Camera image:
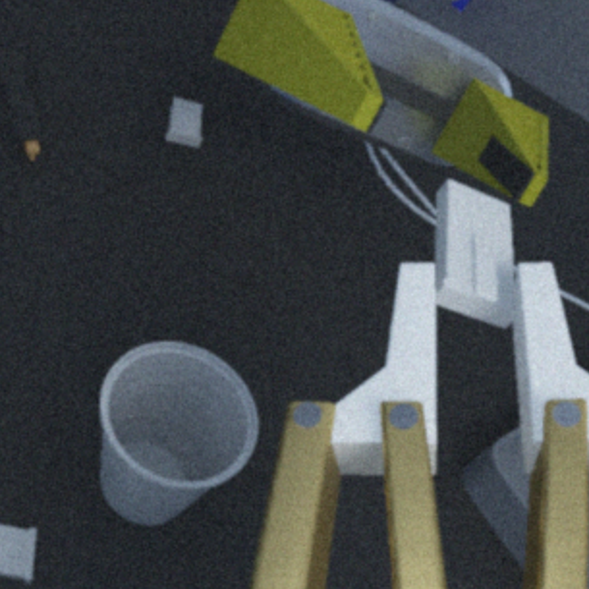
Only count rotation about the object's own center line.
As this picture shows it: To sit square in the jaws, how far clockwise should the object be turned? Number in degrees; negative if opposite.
-29

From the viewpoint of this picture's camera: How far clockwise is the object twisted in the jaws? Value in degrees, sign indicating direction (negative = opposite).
29

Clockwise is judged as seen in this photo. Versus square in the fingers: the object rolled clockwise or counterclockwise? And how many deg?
Clockwise, 29°

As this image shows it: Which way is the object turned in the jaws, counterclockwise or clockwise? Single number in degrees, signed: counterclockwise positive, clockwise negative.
-29
